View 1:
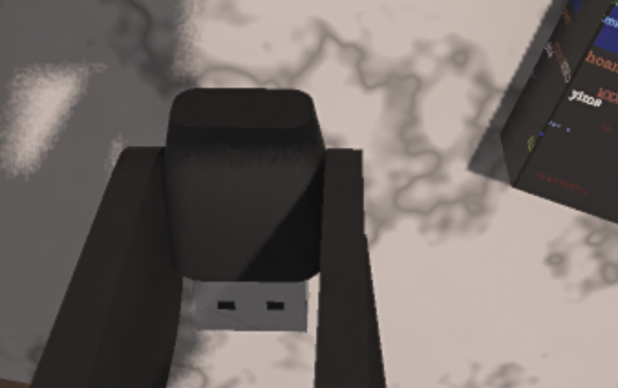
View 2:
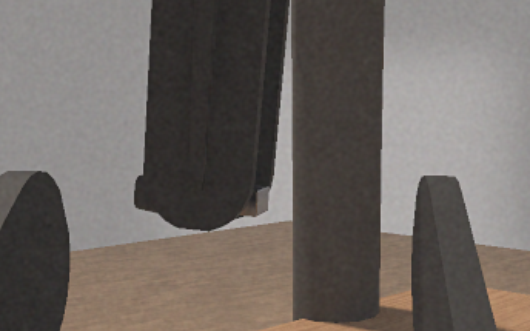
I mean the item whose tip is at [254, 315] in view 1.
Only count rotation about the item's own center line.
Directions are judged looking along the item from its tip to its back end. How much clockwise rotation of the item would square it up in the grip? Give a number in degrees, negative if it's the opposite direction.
0
